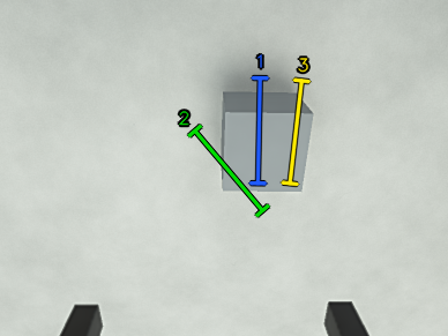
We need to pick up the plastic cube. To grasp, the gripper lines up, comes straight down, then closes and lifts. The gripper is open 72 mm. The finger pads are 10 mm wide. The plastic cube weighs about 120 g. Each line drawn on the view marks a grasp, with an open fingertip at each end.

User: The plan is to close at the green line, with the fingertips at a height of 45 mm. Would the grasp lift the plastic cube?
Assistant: No
